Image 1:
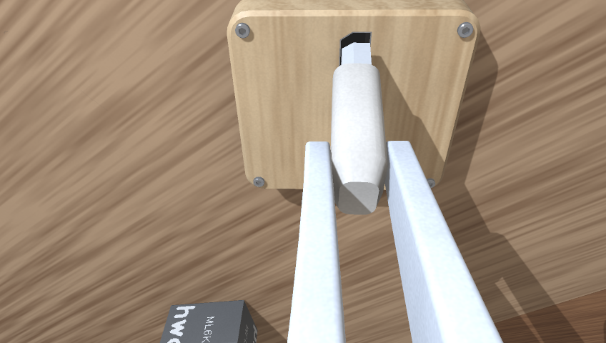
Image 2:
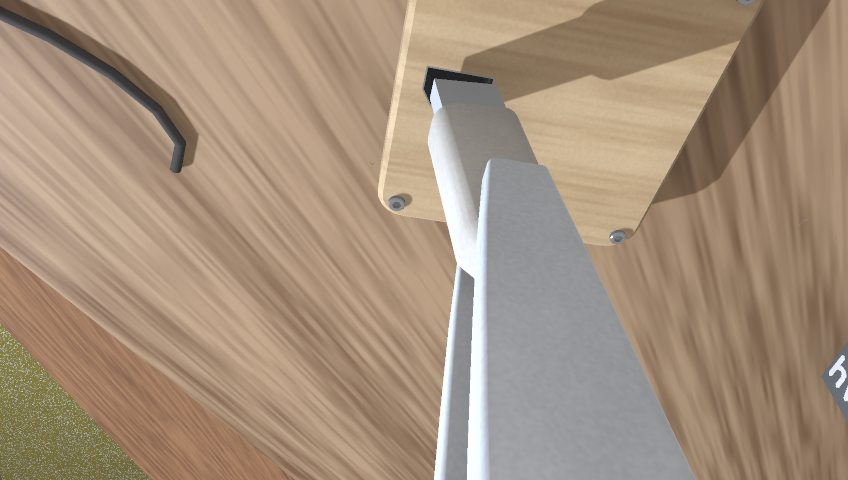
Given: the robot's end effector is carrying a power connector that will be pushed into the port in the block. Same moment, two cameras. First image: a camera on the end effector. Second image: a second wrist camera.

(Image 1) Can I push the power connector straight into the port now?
No. Swing the power connector's tail end 4° right and 9° to the near side, pivoting on its tip. Shift the power connector 1 mm to the near side. Then push it straight in.
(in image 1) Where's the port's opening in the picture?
[354, 55]
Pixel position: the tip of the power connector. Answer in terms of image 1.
[354, 62]
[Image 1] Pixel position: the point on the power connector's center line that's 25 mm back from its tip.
[355, 115]
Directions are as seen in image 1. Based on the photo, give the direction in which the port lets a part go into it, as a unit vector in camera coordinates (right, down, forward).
[0.03, -0.64, 0.76]
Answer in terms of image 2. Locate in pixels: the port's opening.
[456, 90]
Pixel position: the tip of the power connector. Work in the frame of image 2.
[461, 97]
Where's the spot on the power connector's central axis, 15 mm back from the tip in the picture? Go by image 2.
[474, 135]
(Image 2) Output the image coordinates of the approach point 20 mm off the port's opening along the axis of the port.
[459, 137]
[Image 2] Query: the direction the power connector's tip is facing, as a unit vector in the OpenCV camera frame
[-0.14, -0.70, 0.70]
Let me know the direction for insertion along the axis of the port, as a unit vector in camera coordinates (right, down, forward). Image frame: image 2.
[0.01, -0.66, 0.75]
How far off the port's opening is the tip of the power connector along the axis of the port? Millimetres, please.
3 mm
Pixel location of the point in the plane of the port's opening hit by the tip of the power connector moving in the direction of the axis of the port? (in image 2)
[460, 91]
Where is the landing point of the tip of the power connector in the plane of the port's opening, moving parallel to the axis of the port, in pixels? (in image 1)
[353, 58]
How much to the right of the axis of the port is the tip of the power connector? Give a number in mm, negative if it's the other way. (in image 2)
1
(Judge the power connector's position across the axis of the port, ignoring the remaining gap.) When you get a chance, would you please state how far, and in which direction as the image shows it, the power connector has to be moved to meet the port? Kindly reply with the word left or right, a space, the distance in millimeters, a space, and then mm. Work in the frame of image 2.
left 1 mm
